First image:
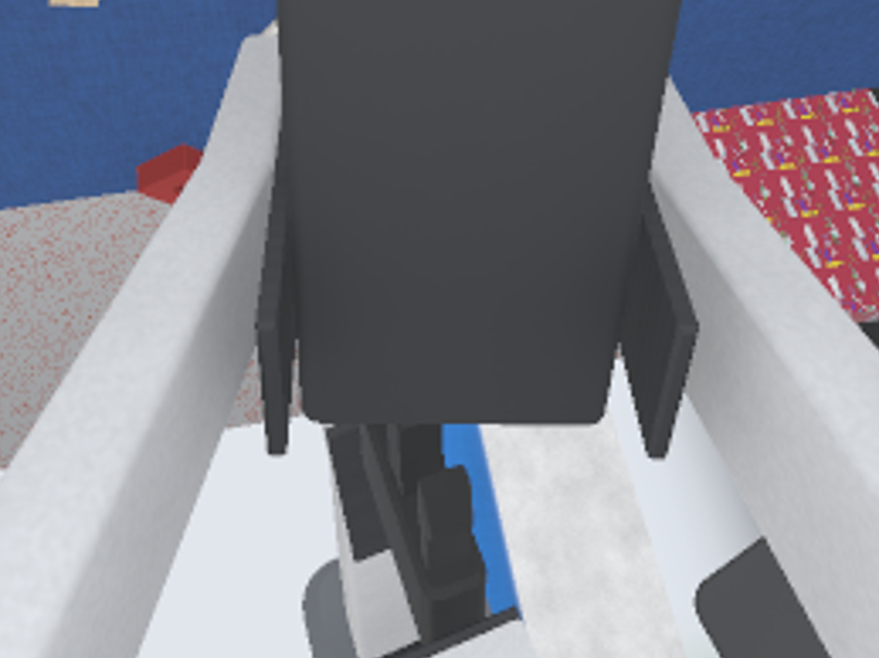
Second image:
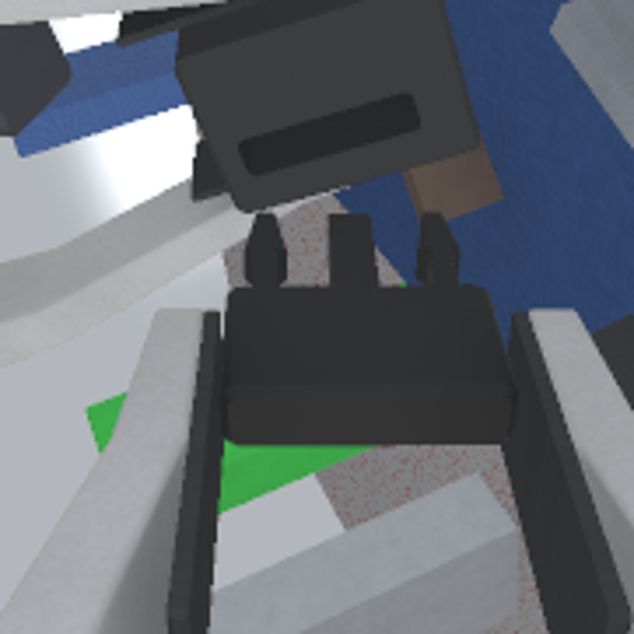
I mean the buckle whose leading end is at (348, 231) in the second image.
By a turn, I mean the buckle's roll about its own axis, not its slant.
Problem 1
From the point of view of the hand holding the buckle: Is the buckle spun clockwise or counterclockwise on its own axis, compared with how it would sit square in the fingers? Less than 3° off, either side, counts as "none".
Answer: none
